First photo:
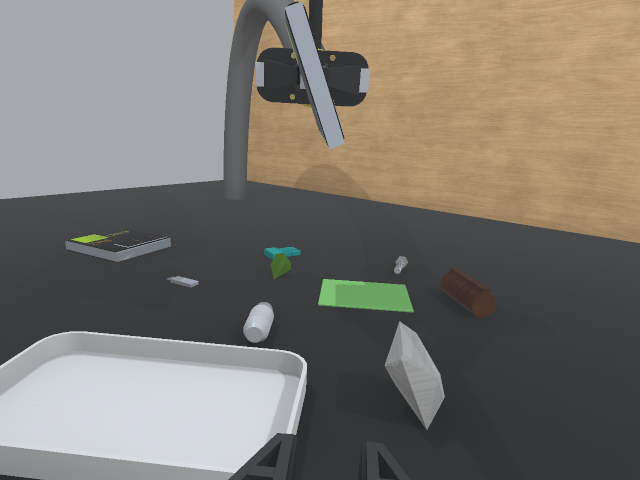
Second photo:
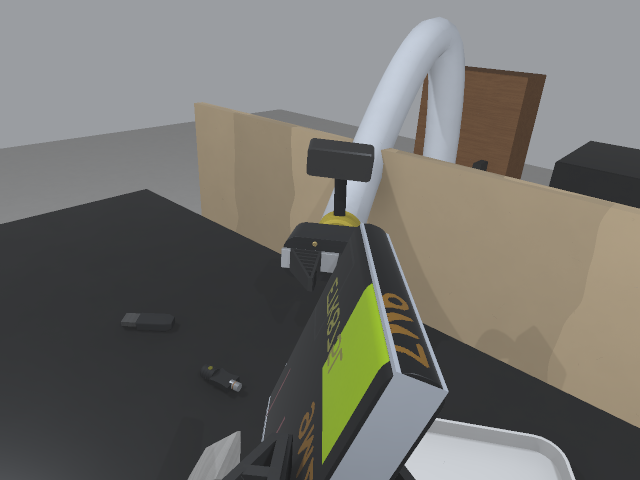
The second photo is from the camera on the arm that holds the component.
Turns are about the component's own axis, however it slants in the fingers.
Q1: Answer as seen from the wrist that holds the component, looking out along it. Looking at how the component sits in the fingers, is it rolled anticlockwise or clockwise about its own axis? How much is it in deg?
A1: Clockwise, 21°
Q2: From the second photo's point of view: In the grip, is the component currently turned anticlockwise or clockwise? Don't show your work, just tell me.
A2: Clockwise
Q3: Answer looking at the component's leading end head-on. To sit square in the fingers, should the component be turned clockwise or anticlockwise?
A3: Clockwise
